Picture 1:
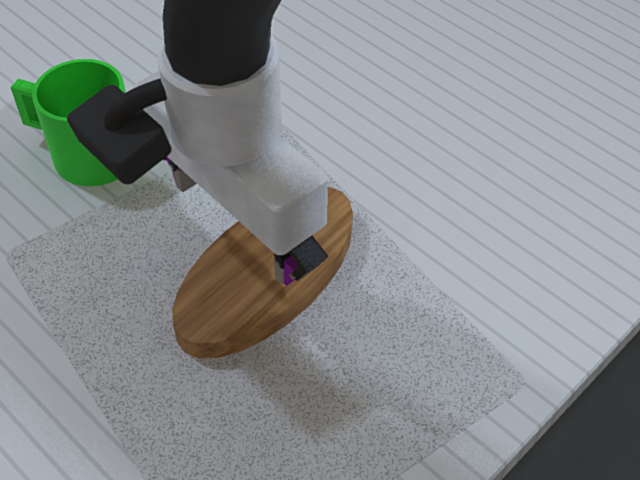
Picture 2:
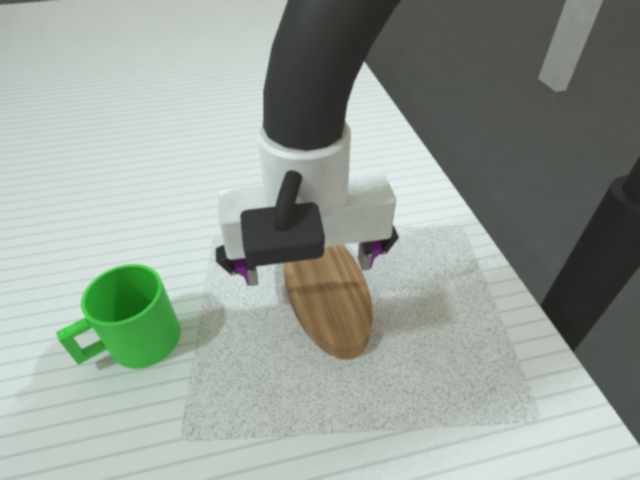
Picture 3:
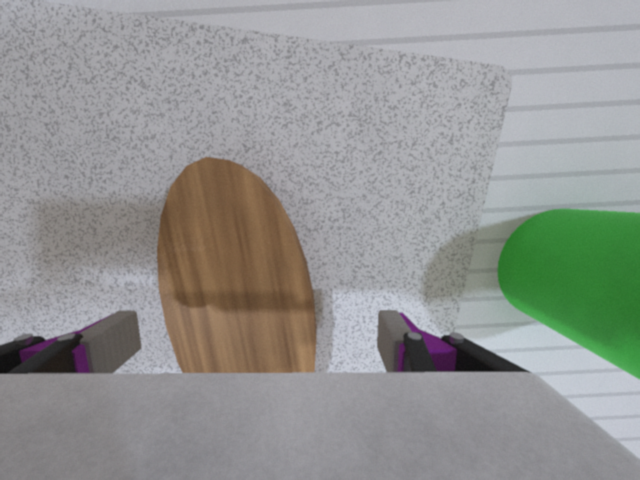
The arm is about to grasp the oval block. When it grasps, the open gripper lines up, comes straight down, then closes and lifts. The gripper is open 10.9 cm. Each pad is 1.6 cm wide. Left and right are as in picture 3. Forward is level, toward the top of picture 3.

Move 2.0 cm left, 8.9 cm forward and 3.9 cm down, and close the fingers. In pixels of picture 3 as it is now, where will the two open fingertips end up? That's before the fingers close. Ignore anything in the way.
[133, 143] and [332, 143]

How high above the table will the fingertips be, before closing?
1.4 cm

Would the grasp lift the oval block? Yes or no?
No
